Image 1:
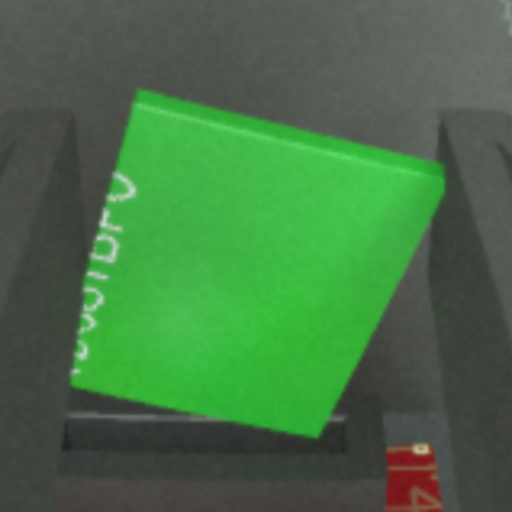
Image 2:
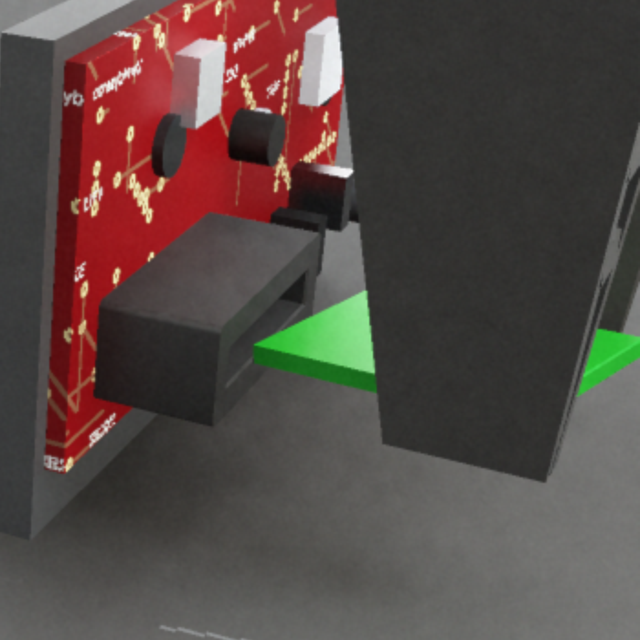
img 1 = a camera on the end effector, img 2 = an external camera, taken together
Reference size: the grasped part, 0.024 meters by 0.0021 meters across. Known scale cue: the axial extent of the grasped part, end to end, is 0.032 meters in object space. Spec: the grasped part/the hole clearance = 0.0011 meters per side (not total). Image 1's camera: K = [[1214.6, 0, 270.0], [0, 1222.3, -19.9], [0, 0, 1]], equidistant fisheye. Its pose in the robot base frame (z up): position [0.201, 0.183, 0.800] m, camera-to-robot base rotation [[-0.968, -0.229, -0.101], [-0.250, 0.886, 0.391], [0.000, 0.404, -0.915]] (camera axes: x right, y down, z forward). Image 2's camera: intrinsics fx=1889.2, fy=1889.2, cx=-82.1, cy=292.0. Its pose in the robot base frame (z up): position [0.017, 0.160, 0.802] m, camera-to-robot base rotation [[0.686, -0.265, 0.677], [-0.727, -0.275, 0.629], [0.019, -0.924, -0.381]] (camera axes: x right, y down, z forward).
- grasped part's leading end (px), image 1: (189, 404)
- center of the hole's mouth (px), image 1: (202, 434)
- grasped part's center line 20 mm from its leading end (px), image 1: (250, 250)
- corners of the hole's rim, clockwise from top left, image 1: (65, 414), (343, 418), (345, 451), (59, 447)
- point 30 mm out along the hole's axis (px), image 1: (191, 163)
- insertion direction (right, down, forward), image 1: [0.00, 0.91, 0.40]
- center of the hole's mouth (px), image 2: (269, 325)
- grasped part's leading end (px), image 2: (316, 322)
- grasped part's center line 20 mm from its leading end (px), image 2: (478, 358)
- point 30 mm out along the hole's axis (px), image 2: (542, 384)
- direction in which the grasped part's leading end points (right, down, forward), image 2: [-0.70, -0.18, 0.69]
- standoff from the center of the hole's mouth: 5.0 mm
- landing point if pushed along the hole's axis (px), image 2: (273, 312)
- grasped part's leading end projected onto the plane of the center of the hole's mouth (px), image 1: (191, 443)
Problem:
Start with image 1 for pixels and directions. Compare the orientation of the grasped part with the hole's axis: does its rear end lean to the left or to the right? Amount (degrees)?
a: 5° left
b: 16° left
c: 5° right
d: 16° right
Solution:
d
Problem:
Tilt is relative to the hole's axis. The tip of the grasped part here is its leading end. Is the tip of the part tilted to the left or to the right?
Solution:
The tip is tilted to the left.
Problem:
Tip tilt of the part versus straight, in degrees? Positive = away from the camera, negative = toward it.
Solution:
+8°
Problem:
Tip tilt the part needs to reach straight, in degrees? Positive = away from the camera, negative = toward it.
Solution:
-8°
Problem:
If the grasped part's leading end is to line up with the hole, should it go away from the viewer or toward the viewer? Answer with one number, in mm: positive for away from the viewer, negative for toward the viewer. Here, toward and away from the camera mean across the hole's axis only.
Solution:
1.0
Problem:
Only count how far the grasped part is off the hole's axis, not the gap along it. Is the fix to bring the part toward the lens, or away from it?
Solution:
Away from the lens, 1.0 mm.
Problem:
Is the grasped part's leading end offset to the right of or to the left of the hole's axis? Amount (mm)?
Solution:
left, 1.1 mm
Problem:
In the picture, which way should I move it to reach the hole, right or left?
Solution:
right
